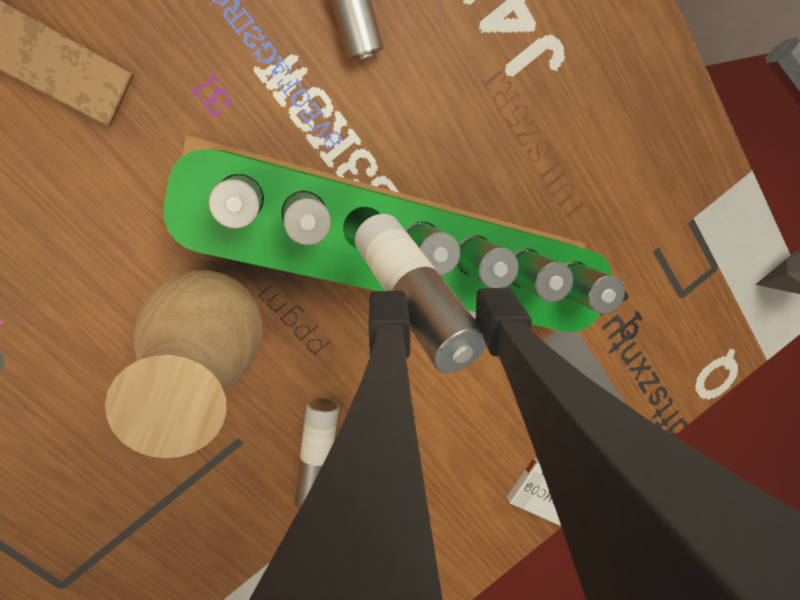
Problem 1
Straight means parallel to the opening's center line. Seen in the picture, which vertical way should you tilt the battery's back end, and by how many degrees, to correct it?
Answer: Up, 25°
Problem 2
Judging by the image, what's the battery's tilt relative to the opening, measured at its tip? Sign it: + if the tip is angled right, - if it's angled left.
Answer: -14°
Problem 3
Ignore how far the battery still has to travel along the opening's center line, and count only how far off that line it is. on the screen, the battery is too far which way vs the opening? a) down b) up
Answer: b
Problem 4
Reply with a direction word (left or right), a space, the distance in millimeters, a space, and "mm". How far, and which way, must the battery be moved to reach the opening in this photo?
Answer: right 1.4 mm
